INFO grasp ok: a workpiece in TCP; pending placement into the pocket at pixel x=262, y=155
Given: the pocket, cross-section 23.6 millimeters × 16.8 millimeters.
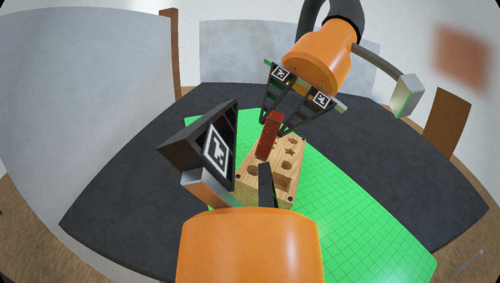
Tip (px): [263, 152]
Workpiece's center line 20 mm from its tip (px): [268, 137]
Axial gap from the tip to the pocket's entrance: 36.9 mm
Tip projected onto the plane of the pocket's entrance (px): [254, 176]

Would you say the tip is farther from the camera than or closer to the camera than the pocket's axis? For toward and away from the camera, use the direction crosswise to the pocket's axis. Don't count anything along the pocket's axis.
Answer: Closer

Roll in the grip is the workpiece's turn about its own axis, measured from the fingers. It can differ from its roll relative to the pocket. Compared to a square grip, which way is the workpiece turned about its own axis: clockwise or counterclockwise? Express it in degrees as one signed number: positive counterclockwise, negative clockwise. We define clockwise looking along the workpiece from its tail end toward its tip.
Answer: 8.3

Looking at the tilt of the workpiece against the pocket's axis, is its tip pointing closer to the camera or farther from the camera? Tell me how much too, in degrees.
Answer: 0.0°

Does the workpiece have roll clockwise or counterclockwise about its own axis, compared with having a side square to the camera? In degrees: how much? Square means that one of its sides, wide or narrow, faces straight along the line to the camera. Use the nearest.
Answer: 5.2° clockwise
